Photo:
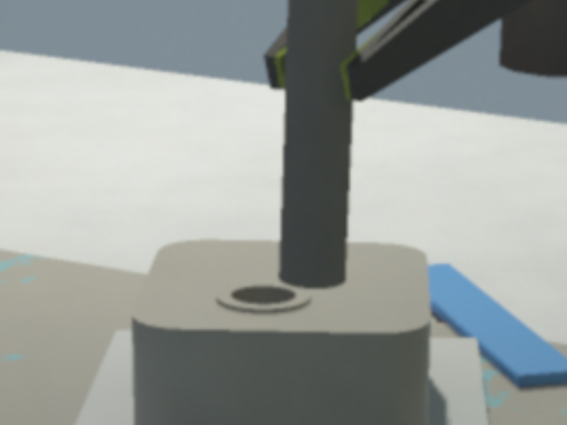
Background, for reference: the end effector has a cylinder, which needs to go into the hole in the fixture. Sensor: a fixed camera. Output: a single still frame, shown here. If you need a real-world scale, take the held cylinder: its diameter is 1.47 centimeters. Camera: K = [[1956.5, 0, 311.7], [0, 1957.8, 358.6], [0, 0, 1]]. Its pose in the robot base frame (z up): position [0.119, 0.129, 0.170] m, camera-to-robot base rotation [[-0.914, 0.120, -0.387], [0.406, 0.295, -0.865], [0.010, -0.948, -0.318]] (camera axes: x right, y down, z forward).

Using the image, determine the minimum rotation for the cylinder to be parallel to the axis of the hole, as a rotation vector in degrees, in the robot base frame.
[2, 1, 0]
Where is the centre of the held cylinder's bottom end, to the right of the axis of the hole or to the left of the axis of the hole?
right
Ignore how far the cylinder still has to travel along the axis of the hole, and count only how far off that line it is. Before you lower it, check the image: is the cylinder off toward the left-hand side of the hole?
No
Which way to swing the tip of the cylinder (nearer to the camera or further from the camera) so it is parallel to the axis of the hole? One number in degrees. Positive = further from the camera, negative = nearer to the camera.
-2
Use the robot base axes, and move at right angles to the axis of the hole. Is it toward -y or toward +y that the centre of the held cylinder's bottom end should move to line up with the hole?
-y
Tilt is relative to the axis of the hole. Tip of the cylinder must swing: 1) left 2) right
2
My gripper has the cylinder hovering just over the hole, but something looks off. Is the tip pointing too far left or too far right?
Too far left.
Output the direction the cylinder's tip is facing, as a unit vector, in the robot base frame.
[0.01, -0.04, -1.00]
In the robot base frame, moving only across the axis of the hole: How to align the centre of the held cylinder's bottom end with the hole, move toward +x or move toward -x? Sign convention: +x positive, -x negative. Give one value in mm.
+1.0
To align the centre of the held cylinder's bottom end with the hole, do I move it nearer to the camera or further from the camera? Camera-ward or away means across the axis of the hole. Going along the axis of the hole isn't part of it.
further
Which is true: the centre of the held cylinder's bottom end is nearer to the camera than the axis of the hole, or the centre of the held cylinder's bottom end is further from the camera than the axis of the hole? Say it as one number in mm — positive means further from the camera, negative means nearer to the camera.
-22.7
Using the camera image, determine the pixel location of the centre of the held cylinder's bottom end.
[312, 278]
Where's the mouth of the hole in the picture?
[263, 295]
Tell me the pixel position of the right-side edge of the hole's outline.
[296, 295]
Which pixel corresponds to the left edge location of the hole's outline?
[230, 294]
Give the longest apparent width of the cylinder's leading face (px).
67 px
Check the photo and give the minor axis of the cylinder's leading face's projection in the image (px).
21 px
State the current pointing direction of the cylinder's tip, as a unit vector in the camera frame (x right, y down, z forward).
[-0.04, 0.94, 0.35]
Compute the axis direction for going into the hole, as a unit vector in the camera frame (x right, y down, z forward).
[-0.01, 0.95, 0.32]
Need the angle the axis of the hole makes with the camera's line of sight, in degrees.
73°
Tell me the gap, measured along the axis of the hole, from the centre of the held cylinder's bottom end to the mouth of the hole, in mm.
10.6 mm
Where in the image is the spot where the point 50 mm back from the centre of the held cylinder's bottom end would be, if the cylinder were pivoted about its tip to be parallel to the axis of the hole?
[314, 49]
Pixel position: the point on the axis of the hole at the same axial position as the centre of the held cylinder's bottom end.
[263, 250]
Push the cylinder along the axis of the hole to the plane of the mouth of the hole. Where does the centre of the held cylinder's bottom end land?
[311, 325]
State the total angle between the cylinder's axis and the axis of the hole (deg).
2°
